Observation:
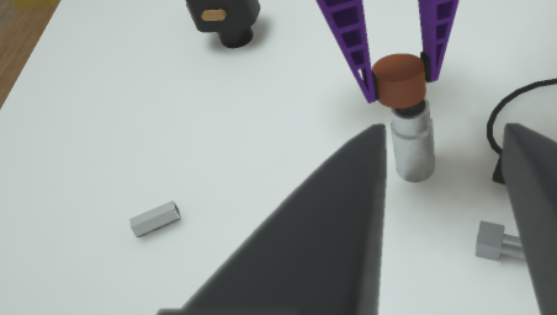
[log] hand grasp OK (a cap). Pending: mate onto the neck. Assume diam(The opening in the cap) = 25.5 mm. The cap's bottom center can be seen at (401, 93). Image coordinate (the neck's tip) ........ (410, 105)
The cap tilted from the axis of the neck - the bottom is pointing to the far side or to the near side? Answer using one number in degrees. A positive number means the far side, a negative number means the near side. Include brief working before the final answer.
If it were straight, the cap would be seen about 47° from end-on
It's seen about 54° from end-on
Its upper end leans 54 - 47 = 7° to the far side, so its bottom points to the near side
Answer: -7

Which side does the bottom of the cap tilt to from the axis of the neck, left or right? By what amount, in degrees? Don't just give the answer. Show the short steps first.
Bottom at (401, 93)
10 mm back along its center line: (399, 79)
If it were straight, that would be at (399, 80)
The difference has a component of 0.2 px left
At about 1.77 px/mm, that's 0.2 / 1.77 = 0.1 mm
Its upper end leans asin(0.1 / 10) = 1° that way, so its bottom points right
Answer: Right, 1°

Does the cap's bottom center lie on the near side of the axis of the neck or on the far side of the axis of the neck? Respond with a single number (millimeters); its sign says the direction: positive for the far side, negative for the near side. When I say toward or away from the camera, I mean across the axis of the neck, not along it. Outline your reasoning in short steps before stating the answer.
Bottom at (401, 93), neck at (410, 105)
Gap along the axis ≈ 14.5 mm
Pushed straight on, it lands at (403, 110)
Its miss has a component of 5.0 px to the near side
Scale that way ≈ 1.16 px/mm
Offset = 5.0 / 1.16 = 4.3 mm
Answer: -4.3
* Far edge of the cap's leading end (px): (400, 79)
